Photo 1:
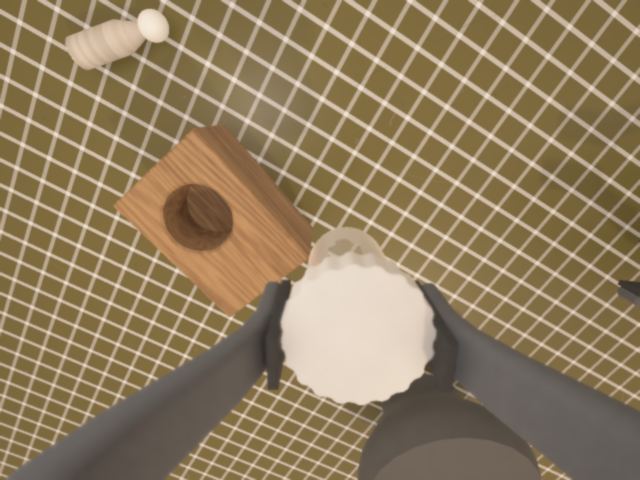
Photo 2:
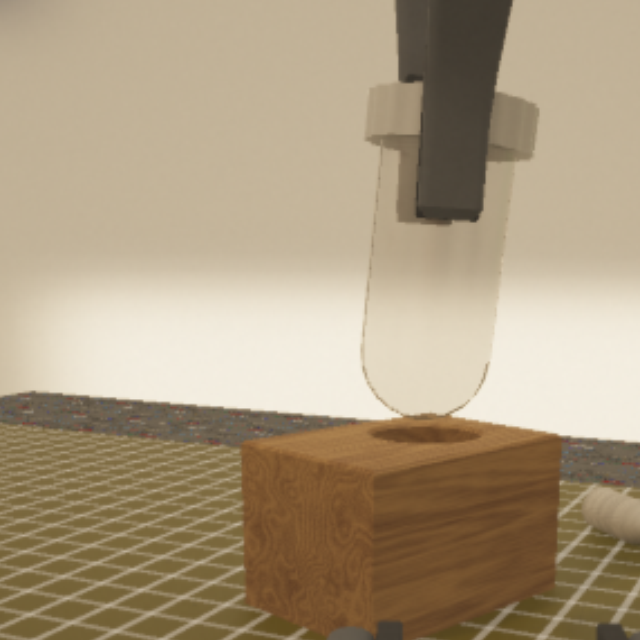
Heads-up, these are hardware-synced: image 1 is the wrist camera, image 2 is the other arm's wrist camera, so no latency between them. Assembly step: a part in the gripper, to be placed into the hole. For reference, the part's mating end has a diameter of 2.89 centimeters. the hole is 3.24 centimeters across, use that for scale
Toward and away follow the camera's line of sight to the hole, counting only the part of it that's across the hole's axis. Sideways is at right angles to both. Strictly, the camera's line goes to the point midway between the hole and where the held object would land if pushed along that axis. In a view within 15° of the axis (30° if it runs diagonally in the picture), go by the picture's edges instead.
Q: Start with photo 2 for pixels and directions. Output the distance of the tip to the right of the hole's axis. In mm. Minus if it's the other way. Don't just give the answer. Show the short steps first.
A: Tip at [418, 418], hole at [425, 432]
Gap along the axis ≈ 15.5 mm
Pushed straight in, it lands at [417, 485]
Its miss has a component of 7.7 px to the left
Scale that way ≈ 3.84 px/mm
Offset = 7.7 / 3.84 = 2.0 mm
So: -2.0
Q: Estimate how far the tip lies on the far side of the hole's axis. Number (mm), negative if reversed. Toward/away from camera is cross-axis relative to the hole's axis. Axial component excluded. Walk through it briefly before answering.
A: Photo 2: tip at [418, 418], hole at [425, 432]
Photo 1: tip at [344, 254], hole at [197, 219]
Let g be the gap along the axis, d the offset away from photo 2's camera, and s the offset to the right in photo 2
s ≈ -2.0 mm
In photo 2 it looks 3.2 mm out along the axis: 0.98 g + 0.18 d = 3.2
In photo 1 it looks 49.1 mm across the axis (down is positive): -0.7 d - 0.71 s = 49.1
Solving: g = 15.8 mm, d = -68.1 mm
So: -68.1
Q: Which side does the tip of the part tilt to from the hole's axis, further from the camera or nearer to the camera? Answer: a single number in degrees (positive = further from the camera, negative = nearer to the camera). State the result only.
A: -2
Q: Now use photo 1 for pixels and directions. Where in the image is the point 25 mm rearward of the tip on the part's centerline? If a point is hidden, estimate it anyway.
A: [347, 274]
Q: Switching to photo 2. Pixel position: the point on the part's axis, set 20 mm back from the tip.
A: [428, 328]
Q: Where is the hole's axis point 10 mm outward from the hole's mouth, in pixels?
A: [426, 398]
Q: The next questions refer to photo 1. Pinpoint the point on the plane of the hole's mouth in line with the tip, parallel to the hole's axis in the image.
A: [342, 241]
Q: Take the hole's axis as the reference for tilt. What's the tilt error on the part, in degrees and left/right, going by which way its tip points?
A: 3° right
